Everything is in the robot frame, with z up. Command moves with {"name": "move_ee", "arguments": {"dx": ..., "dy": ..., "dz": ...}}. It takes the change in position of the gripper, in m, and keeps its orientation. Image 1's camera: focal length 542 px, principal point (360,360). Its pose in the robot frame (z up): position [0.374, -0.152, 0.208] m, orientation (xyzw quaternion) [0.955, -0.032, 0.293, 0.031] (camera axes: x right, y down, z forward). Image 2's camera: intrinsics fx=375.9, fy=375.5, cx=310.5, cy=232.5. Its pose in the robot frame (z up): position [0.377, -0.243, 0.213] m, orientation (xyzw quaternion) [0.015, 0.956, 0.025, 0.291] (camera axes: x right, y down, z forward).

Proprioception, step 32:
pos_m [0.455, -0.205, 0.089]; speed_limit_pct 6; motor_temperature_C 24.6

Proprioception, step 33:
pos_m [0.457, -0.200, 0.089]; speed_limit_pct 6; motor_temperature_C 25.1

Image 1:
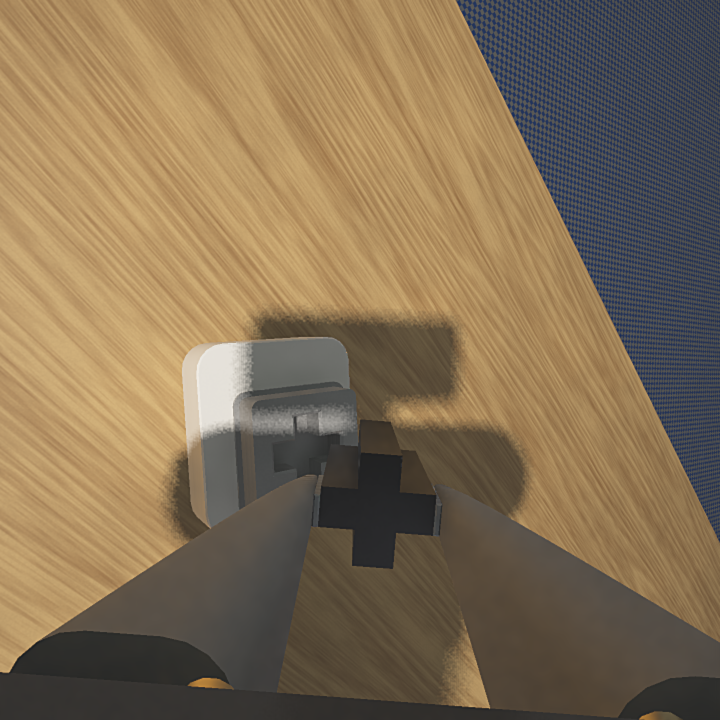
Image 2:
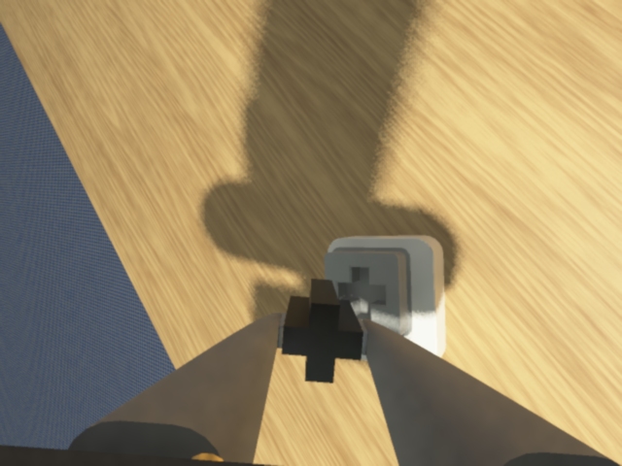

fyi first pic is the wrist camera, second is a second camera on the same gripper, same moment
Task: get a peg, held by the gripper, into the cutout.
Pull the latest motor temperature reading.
25.1 C
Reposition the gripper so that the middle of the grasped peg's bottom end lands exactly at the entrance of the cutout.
{"name": "move_ee", "arguments": {"dx": -0.006, "dy": -0.001, "dz": -0.032}}
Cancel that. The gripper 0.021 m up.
{"name": "move_ee", "arguments": {"dx": 0.000, "dy": 0.000, "dz": 0.021}}
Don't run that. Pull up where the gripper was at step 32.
[0.455, -0.205, 0.089]
